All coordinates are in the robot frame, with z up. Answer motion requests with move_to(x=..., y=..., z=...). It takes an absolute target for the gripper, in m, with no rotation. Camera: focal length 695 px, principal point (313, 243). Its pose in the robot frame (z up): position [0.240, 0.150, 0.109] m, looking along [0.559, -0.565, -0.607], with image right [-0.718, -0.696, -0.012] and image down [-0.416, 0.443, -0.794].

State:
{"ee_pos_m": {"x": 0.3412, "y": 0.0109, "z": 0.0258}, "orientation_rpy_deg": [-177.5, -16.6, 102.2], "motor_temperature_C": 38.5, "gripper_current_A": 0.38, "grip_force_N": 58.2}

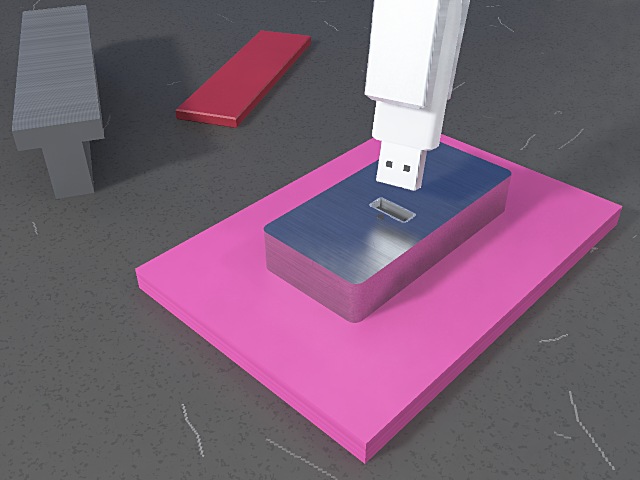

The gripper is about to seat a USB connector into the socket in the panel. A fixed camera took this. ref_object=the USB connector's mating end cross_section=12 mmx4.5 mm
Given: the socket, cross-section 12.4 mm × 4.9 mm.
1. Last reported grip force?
58.2 N
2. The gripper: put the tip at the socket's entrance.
move_to(x=0.3423, y=0.0113, z=0.0169)
